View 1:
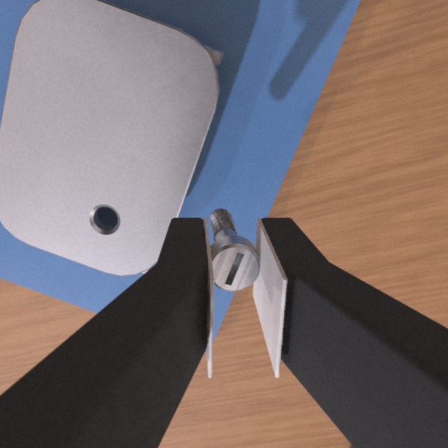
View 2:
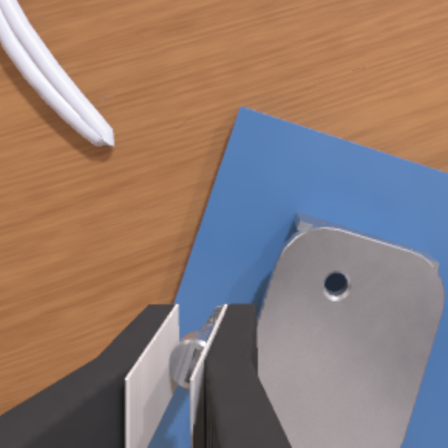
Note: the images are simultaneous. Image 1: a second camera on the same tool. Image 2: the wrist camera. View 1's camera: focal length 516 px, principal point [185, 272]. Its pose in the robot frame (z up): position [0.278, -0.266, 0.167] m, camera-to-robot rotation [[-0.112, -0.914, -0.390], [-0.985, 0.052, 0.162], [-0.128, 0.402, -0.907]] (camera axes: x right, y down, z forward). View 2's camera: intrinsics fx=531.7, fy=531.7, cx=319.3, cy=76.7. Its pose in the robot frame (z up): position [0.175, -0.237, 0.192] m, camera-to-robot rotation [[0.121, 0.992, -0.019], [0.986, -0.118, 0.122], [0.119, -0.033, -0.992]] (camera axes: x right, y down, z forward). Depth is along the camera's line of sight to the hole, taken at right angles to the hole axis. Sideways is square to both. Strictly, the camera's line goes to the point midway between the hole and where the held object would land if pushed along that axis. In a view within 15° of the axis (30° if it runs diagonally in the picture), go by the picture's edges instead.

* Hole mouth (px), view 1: [104, 219]
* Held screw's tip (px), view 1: [220, 218]
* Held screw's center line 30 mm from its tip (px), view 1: [233, 267]
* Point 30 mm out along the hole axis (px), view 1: [70, 258]
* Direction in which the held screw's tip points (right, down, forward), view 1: [-0.03, -0.44, 0.90]
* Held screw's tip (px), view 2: [223, 315]
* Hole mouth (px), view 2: [336, 285]
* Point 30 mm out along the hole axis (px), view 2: [354, 327]
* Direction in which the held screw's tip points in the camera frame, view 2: [0.04, 0.07, 1.00]
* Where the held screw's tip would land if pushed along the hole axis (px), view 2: [224, 305]
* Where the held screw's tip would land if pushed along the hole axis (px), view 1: [222, 210]

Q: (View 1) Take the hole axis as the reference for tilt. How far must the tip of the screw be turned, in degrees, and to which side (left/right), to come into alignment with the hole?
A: 9 degrees, right

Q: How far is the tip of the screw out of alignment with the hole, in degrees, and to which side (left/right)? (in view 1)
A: 9 degrees, left

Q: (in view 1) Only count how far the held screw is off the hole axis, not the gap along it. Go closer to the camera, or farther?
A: Farther.

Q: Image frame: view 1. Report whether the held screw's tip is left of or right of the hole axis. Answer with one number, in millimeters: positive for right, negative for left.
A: +27.8

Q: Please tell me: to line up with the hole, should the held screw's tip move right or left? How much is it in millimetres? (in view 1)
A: Left, 27.8 mm

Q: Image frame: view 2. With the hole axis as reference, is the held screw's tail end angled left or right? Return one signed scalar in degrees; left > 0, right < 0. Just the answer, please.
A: +9

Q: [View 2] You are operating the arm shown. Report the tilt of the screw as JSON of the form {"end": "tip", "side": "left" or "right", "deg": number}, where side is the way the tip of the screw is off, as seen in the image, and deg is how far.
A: {"end": "tip", "side": "right", "deg": 9}

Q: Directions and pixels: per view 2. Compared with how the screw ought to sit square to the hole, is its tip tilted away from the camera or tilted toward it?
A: Away from the camera

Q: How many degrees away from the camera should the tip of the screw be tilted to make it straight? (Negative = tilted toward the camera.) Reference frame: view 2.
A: -3°
